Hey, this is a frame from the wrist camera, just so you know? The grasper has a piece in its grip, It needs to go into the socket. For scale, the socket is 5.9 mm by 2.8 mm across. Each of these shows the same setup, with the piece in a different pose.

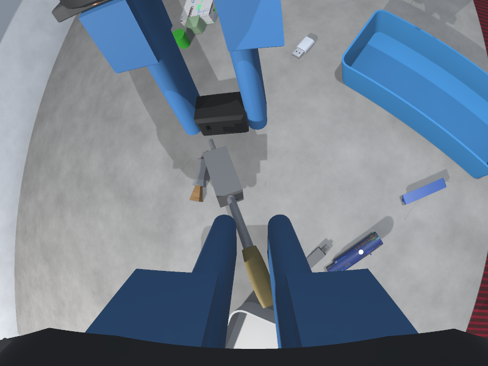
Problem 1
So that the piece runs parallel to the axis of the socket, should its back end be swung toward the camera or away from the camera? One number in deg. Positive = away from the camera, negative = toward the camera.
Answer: 8
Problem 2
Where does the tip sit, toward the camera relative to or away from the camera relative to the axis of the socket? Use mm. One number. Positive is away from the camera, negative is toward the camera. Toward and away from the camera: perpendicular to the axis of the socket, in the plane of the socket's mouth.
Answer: -0.8
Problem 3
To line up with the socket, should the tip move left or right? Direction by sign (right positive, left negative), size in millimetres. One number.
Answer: -1.7
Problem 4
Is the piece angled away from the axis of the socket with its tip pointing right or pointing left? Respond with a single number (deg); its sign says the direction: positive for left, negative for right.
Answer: 19
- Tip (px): [210, 141]
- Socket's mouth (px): [208, 128]
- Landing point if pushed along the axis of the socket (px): [212, 127]
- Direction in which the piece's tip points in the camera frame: [-0.33, -0.86, 0.40]

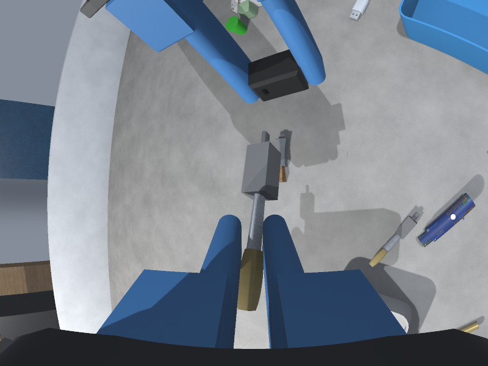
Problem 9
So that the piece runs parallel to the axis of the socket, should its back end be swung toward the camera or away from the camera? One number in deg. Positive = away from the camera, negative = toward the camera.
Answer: 3
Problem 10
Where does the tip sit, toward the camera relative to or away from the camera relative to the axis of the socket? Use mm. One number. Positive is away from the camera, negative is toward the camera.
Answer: 8.6
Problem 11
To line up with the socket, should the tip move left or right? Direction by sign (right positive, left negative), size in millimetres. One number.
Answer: 0.7
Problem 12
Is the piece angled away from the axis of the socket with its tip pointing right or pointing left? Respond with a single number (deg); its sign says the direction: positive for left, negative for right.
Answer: -6
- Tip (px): [266, 133]
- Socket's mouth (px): [265, 92]
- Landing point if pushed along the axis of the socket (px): [264, 102]
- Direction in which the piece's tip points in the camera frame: [0.12, -0.93, 0.35]

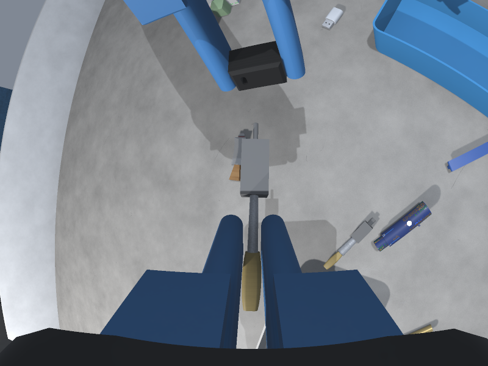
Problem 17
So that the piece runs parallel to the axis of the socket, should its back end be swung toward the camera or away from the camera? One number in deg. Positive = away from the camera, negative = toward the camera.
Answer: -9
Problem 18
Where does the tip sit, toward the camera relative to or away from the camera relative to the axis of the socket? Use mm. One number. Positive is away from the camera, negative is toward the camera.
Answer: 2.9
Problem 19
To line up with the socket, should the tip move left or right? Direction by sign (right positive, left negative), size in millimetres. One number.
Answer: -5.2
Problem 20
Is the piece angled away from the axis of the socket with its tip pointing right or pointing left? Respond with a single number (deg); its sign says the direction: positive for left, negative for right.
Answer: -1
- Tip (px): [255, 124]
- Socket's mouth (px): [244, 81]
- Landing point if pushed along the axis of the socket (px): [255, 84]
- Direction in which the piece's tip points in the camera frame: [0.03, -0.99, 0.16]

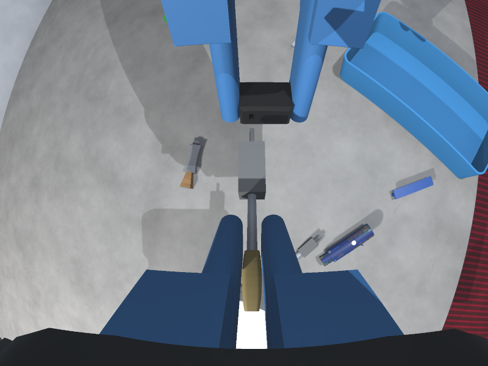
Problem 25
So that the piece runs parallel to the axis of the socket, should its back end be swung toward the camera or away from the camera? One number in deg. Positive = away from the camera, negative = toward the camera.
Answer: 0
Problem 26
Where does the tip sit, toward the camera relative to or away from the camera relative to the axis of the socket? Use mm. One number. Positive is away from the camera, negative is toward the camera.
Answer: 0.0
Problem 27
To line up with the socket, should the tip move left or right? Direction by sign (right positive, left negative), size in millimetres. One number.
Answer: 0.0
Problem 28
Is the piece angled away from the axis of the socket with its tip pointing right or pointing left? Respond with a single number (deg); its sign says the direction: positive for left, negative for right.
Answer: 0
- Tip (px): [251, 130]
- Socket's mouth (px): [251, 117]
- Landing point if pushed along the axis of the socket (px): [251, 117]
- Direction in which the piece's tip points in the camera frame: [0.01, -0.95, 0.30]

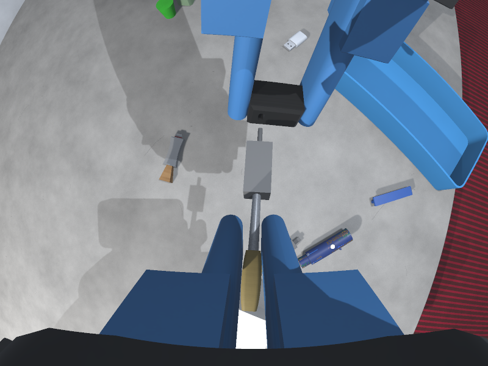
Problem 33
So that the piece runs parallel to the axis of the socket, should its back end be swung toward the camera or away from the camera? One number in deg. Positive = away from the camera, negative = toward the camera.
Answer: 0
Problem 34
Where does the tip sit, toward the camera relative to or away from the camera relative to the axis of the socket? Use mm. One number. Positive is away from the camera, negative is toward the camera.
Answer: 3.2
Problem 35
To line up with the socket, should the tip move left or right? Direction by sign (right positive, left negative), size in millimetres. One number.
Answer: 0.3
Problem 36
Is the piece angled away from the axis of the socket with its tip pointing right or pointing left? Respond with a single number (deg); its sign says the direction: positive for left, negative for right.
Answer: -2
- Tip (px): [260, 130]
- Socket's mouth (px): [261, 117]
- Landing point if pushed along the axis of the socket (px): [260, 120]
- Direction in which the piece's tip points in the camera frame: [0.07, -0.95, 0.29]
